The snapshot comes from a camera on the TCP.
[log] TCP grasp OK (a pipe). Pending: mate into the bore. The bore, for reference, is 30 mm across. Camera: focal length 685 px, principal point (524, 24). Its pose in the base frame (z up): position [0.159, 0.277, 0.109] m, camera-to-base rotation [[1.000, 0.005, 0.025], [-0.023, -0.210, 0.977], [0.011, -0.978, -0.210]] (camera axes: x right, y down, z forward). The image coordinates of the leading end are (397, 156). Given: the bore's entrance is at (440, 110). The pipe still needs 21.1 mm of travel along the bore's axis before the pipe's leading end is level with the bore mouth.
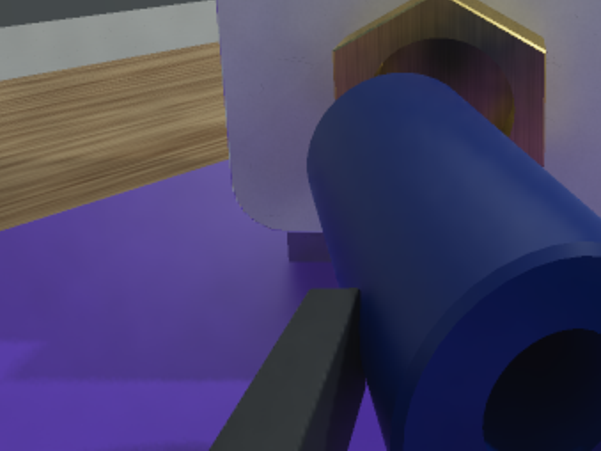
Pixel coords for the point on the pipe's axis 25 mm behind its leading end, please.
(438, 219)
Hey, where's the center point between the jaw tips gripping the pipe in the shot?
(519, 336)
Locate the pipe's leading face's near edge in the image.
(420, 74)
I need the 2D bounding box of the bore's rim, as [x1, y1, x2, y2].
[366, 38, 514, 178]
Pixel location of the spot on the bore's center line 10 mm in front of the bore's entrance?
(435, 128)
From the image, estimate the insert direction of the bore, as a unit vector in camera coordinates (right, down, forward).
[-0.02, -0.21, 0.98]
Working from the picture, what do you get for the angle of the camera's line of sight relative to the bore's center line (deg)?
20
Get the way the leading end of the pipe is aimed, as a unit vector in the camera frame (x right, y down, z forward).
[-0.40, -0.18, 0.90]
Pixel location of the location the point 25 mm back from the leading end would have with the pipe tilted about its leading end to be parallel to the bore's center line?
(367, 230)
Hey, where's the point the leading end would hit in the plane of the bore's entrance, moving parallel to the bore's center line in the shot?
(413, 115)
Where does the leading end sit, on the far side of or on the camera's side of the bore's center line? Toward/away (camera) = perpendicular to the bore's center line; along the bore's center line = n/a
Far side
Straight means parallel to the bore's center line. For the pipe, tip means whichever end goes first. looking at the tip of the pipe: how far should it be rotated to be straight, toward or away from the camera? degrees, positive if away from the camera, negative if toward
-9°
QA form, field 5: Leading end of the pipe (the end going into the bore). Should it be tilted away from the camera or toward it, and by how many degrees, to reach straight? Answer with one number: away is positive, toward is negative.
-9°
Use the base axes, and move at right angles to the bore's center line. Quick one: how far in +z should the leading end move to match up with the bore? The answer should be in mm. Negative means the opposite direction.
1
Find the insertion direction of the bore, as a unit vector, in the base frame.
[0.00, 1.00, 0.00]
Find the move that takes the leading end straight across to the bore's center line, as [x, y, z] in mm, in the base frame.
[5.4, 0.0, 1.0]
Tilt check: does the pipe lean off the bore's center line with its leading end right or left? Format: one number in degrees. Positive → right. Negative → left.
-20
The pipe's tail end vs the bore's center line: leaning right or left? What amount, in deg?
20° right
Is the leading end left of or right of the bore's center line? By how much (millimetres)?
5 mm left
